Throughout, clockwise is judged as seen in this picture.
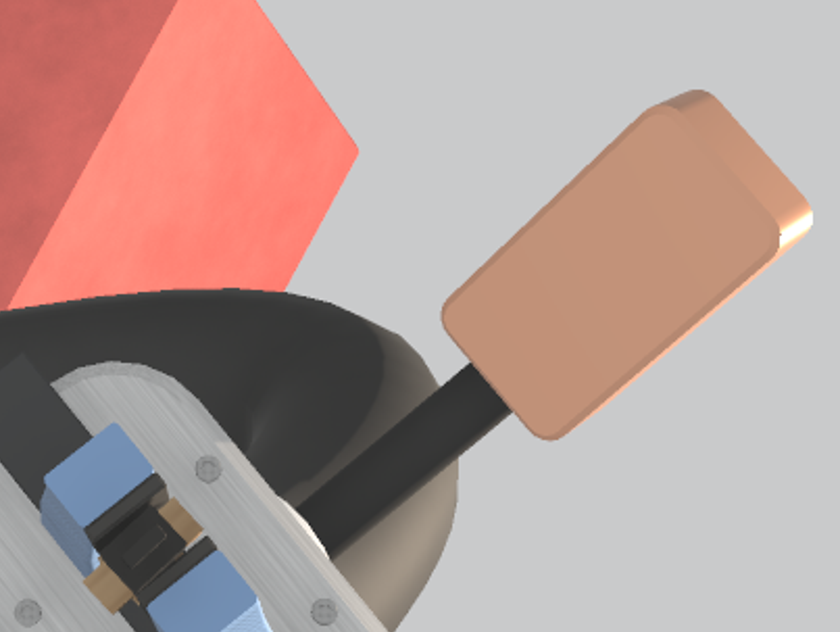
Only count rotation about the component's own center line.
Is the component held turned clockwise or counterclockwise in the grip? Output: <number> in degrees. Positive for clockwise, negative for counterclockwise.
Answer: -4
